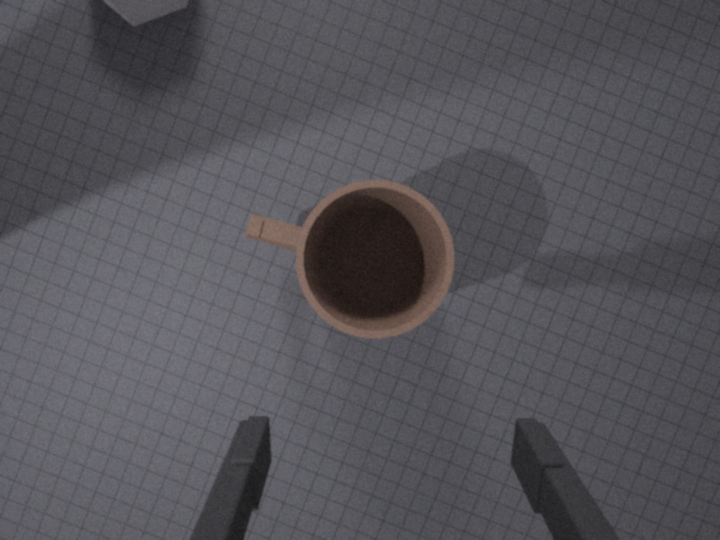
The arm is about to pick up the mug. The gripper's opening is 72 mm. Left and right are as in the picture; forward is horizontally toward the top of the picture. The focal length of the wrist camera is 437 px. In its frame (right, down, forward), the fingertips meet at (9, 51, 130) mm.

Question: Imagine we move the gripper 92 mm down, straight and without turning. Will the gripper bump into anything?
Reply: No

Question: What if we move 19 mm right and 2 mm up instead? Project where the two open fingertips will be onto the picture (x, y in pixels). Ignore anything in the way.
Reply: (332, 442) and (578, 444)

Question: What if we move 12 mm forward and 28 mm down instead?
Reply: (286, 374) and (485, 376)
